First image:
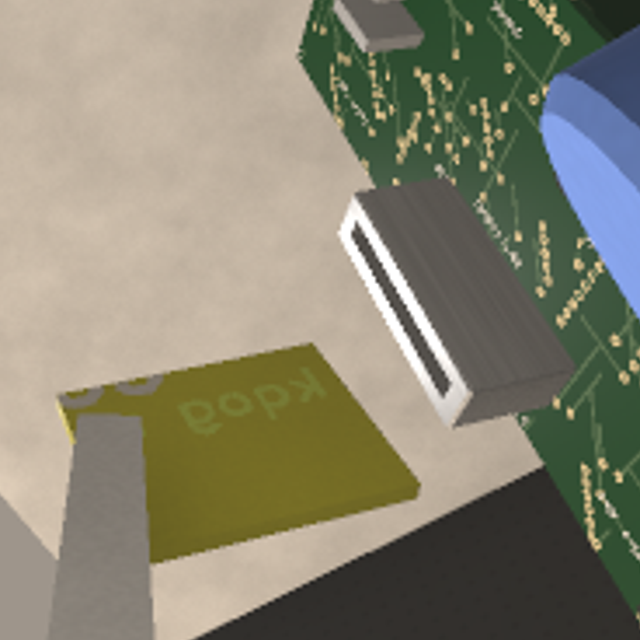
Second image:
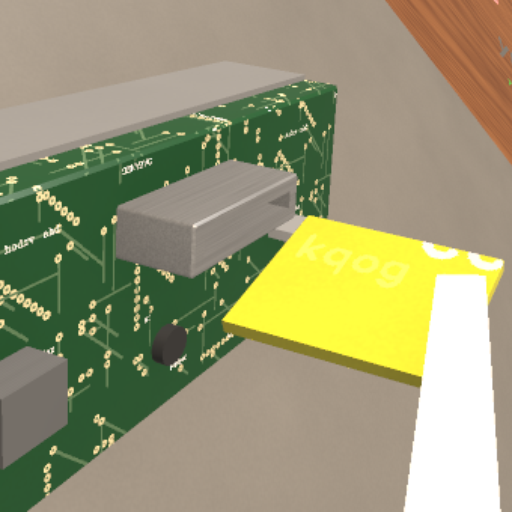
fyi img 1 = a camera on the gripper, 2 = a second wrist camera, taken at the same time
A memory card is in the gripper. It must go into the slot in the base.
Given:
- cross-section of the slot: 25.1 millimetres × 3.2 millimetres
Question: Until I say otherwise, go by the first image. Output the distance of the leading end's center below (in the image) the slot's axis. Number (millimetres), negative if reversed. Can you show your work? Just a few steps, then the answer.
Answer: Leading end at (362, 414), slot at (397, 304)
Gap along the axis ≈ 11.3 mm
Pushed straight in, it lands at (451, 394)
Its miss has a component of 98.5 px down in the image
Scale that way ≈ 8.7 px/mm
Offset = 98.5 / 8.7 = 11.3 mm
Final answer: 11.3

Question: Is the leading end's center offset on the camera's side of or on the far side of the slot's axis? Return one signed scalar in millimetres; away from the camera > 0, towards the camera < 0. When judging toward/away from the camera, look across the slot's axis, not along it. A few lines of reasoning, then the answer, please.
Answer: The first image: leading end at (362, 414), slot at (397, 304)
The second image: leading end at (268, 268), slot at (250, 221)
Let g be the gap along the axis, d the offset away from the first image's camera, and s the offset downward in the first image
s ≈ 11.3 mm
In the first image it looks 6.4 mm out along the axis: 0.88 g + 0.48 d - 0.02 s = 6.4
In the second image it looks 6.0 mm across the axis (down is positive): -1.0 d - 0.07 s = 6.0
Solving: g = 11.2 mm, d = -6.8 mm
Final answer: -6.8

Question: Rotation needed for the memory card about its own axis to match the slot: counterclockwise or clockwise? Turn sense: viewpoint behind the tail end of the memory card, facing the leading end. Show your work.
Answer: Across its leading end, its midline runs from (312, 349) to (420, 490)
Matched to the slot, that would run from (318, 327) to (412, 513)
So it's rolled about 18° counterclockwise
Final answer: Clockwise

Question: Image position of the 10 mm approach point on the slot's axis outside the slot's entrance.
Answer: (323, 319)

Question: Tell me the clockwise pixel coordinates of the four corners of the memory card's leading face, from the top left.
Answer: (313, 342), (422, 483), (419, 498), (312, 356)

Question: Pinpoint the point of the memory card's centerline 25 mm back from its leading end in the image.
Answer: (149, 461)

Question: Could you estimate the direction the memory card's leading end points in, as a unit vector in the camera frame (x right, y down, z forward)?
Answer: [0.96, -0.15, 0.25]

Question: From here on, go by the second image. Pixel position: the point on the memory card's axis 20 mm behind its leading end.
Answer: (395, 301)

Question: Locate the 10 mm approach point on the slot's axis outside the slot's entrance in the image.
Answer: (305, 234)

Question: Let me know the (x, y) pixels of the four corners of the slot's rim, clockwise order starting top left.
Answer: (205, 236), (290, 191), (289, 208), (204, 257)

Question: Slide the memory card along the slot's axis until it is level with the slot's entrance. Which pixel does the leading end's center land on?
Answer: (201, 251)
